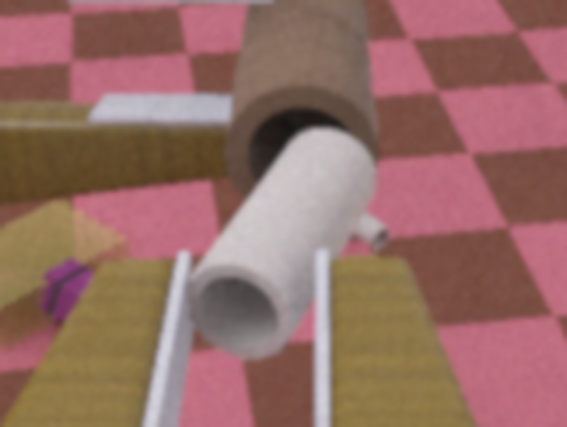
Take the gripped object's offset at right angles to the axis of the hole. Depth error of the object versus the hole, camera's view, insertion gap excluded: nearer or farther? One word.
farther

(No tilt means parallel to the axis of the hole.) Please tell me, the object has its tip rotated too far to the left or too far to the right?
Too far to the right.

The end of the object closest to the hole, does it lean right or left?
It leans right.

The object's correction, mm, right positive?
-2.5 mm
